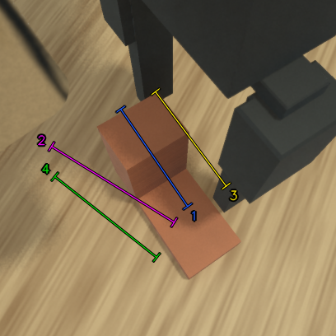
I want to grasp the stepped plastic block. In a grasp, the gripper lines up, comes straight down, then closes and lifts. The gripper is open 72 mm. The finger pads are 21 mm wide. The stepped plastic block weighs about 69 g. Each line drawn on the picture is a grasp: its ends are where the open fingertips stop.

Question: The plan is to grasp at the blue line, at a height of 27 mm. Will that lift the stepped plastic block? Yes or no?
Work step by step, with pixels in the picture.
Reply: Open fingertips: (120, 109) and (187, 206)
Way in: clear.
The fingers overlap it by 28 mm from their tips.
Width at the pads: 28 mm
Once gripped, the pads press on it head-on.
Weight: about 69 g
Center of mass: (158, 174), 12 mm horizontally from the middle of where it's gripped
The pads can hold that.
Answer: Yes
